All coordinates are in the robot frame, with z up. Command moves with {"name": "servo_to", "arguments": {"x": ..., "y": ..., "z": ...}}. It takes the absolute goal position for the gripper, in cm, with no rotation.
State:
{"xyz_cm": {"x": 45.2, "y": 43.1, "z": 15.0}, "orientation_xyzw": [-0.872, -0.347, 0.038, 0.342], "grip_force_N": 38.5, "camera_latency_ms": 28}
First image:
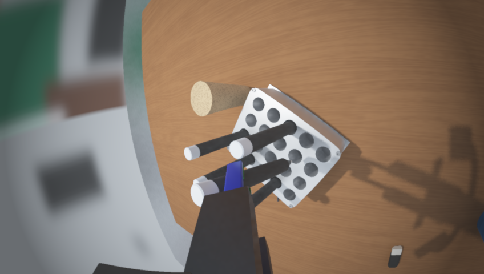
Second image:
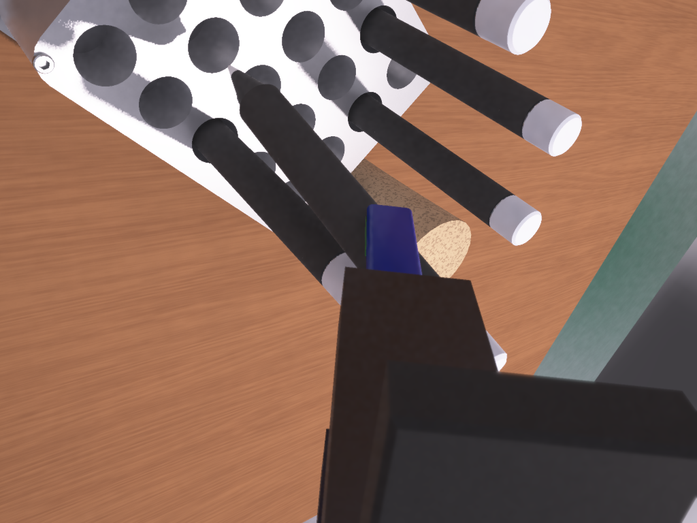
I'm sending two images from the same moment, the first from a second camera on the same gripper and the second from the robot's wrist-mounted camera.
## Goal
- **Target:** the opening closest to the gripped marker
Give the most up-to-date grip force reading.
38.5 N

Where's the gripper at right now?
{"x": 45.2, "y": 43.1, "z": 15.0}

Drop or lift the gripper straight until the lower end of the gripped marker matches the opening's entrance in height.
{"name": "servo_to", "arguments": {"x": 45.2, "y": 43.1, "z": 12.8}}
